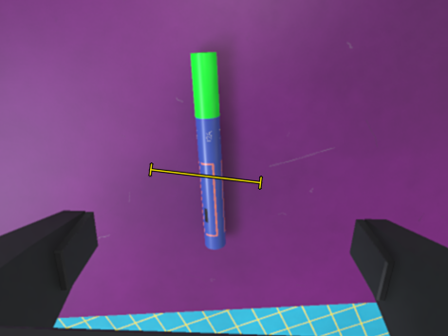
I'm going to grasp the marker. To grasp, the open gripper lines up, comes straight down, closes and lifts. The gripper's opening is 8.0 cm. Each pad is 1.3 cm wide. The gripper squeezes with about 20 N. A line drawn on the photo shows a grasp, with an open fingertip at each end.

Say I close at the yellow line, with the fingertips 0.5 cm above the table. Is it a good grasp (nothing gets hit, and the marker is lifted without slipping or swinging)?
Yes
